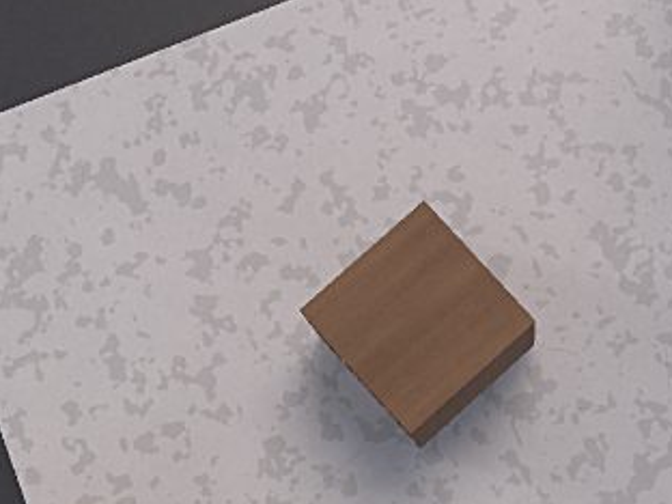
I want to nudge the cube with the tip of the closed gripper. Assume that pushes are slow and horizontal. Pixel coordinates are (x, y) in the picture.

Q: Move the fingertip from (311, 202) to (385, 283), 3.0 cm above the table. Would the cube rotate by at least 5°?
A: No
